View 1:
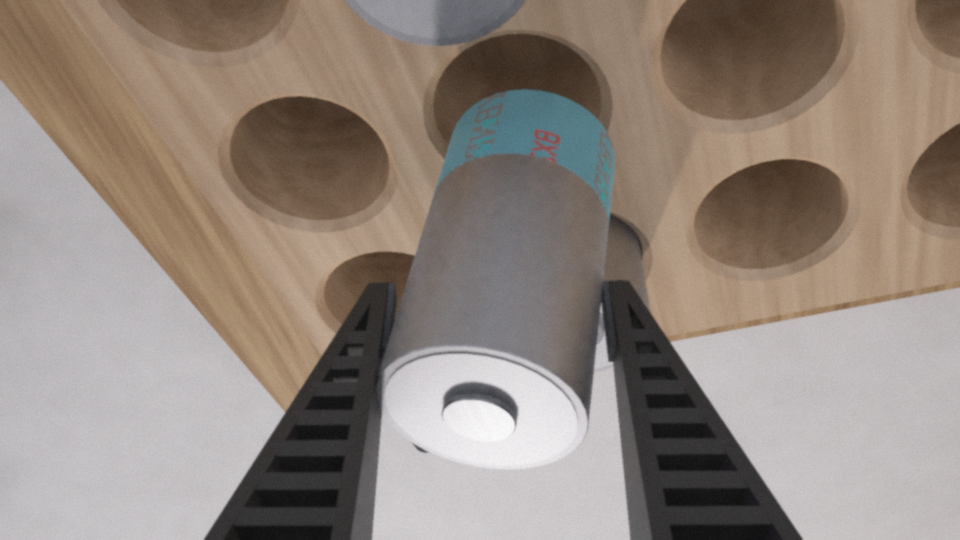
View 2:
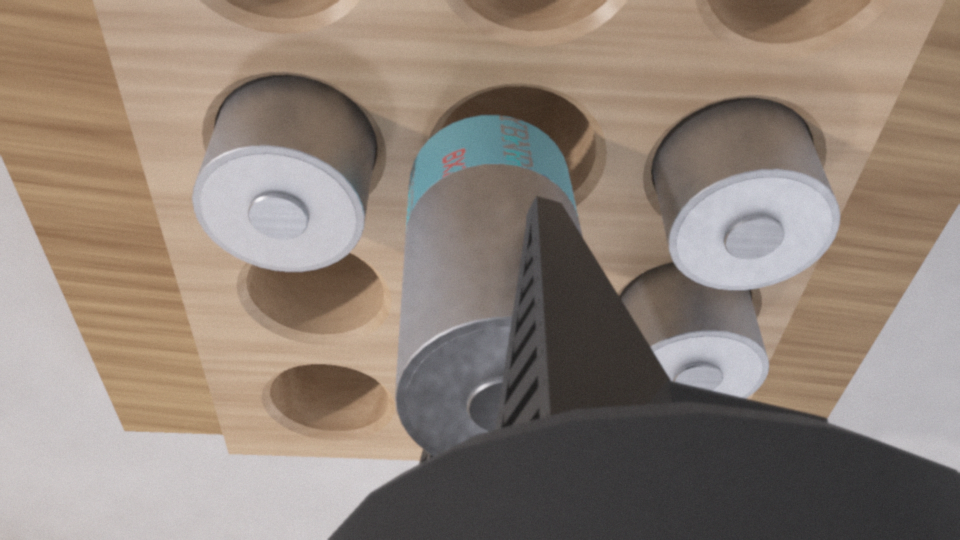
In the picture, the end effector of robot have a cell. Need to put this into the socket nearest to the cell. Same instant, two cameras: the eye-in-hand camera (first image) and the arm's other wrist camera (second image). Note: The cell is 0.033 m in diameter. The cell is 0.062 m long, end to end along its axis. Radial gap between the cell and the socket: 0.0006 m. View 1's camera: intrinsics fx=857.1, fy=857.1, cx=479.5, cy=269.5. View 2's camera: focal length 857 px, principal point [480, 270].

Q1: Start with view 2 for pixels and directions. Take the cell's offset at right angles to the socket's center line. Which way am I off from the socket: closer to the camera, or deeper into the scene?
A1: Deeper into the scene.
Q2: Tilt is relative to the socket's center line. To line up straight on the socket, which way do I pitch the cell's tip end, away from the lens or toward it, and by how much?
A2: Toward the lens, 9°
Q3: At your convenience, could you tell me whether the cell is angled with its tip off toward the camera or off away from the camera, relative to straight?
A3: Away
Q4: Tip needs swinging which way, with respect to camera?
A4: Toward the camera.
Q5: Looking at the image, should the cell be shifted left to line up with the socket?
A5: No
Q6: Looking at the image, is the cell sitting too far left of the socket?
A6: Yes
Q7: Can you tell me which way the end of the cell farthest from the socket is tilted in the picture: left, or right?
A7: Right
